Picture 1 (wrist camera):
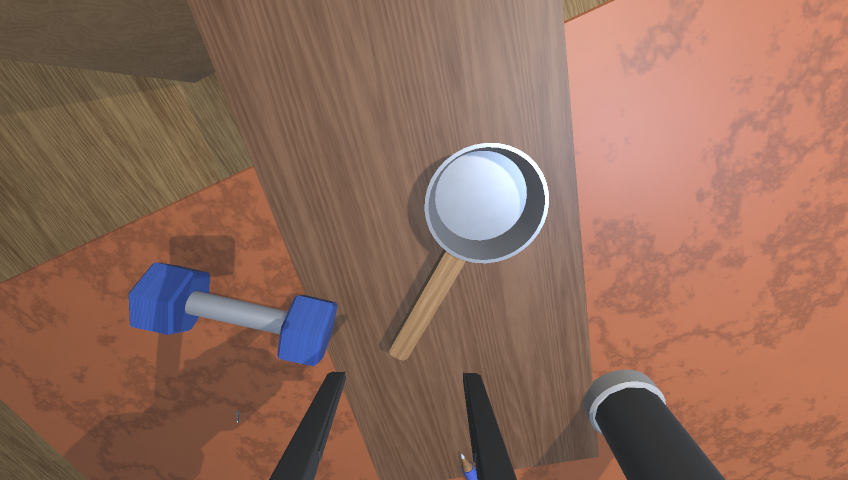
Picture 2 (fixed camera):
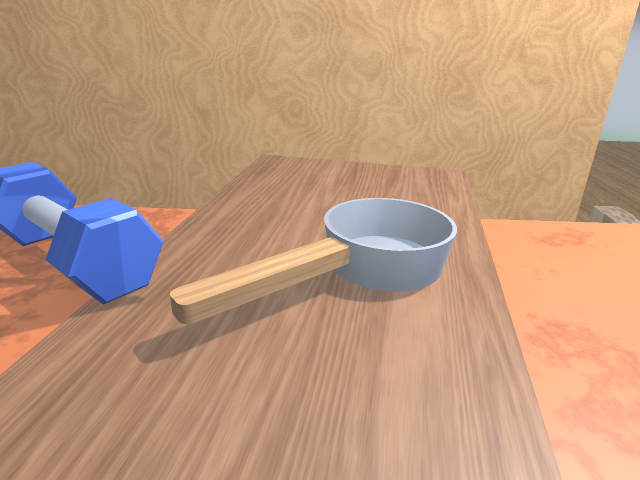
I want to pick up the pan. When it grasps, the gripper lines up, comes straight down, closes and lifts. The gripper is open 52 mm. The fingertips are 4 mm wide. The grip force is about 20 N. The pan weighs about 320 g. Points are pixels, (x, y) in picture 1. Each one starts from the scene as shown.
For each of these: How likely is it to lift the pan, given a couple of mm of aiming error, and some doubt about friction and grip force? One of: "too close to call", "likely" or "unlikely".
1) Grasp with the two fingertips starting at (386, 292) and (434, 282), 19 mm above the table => unlikely
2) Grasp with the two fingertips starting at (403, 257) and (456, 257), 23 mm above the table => unlikely
